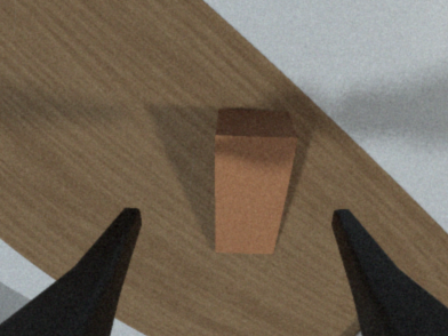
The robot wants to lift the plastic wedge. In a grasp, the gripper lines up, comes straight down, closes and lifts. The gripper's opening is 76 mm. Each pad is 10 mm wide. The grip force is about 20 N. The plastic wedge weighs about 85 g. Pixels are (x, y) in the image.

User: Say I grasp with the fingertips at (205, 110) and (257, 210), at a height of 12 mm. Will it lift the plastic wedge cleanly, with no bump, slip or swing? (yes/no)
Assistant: no
